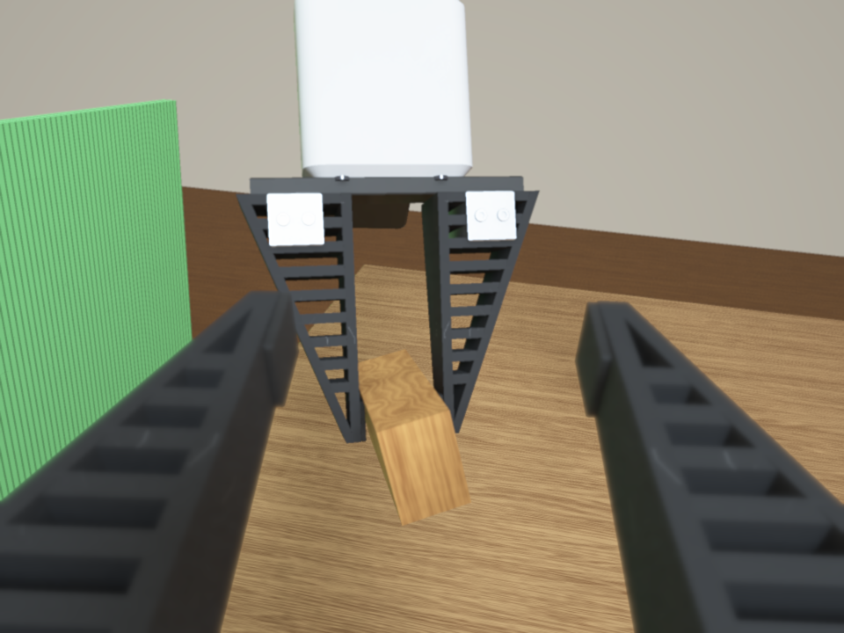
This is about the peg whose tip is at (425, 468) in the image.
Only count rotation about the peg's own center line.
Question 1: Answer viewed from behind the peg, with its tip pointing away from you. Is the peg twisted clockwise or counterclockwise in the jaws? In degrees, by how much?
Clockwise, 13°
